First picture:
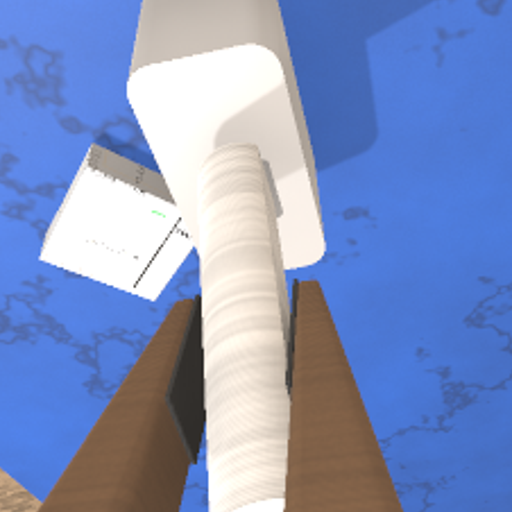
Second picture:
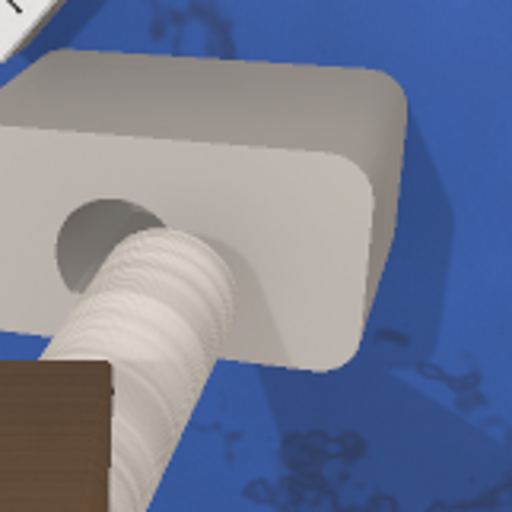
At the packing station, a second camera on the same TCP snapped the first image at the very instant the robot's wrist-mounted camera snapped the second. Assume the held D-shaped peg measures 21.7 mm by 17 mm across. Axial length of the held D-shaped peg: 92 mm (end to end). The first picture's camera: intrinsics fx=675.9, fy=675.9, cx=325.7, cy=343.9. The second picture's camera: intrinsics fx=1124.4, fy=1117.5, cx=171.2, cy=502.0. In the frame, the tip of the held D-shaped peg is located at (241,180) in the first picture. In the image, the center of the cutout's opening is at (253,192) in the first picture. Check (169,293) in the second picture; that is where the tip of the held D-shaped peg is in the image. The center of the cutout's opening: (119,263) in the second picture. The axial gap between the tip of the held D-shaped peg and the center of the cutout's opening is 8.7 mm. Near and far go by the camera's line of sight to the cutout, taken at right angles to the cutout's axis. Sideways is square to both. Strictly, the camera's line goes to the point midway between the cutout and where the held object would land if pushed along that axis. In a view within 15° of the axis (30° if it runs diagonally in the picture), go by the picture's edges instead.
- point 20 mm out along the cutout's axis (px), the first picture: (255,243)
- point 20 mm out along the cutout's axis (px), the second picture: (76,320)
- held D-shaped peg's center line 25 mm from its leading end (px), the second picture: (118,383)
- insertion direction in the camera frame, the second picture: [0.28, -0.59, 0.76]
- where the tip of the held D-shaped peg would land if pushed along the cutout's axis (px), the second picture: (184,269)
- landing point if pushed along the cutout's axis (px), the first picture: (241,159)

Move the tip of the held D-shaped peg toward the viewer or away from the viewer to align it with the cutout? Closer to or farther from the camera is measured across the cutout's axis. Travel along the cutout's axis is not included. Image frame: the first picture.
away

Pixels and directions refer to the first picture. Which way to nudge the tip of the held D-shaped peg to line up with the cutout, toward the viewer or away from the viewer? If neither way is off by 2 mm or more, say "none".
away

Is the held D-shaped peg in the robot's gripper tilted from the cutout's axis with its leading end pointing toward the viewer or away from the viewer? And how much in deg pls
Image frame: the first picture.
away, 1°

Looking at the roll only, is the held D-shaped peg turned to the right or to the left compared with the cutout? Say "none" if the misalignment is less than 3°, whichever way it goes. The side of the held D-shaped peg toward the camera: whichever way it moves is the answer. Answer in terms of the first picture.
none

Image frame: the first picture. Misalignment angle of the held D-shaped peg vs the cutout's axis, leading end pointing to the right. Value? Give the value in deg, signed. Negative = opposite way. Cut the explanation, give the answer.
-3
